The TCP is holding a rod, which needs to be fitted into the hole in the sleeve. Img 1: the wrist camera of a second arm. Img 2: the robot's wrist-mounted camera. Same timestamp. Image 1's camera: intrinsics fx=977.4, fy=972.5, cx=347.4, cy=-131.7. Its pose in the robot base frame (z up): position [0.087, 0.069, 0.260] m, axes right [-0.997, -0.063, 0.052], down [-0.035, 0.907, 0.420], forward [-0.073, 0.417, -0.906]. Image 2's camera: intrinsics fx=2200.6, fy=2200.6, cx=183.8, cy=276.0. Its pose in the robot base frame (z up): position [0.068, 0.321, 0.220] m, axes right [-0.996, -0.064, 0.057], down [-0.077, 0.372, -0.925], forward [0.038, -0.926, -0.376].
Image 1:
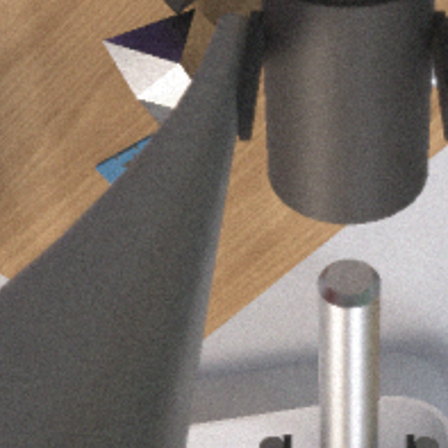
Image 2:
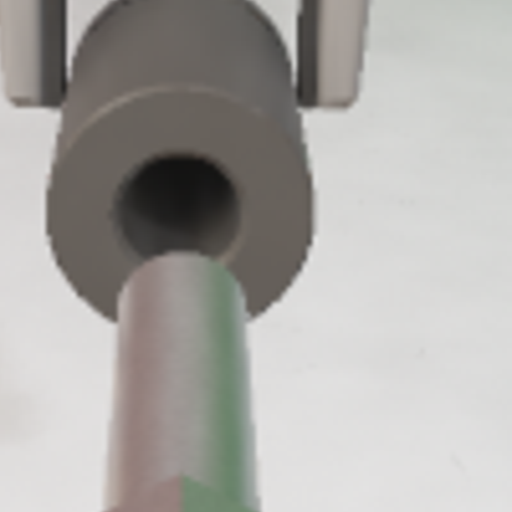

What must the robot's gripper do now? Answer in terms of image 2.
It's lined up and straight, so slide it straight in.
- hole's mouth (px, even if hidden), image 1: (347, 168)
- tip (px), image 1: (349, 276)
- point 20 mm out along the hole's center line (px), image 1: (347, 281)
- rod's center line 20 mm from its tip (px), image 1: (349, 377)
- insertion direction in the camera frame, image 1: [0.00, -0.92, -0.40]
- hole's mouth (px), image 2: (180, 216)
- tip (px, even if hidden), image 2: (182, 306)
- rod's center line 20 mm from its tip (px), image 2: (181, 424)
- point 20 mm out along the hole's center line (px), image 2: (179, 309)
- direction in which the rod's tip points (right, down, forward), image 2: [0.00, -0.35, 0.94]
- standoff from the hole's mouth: 19 mm
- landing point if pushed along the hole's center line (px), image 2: (182, 217)
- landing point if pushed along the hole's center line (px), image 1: (349, 168)
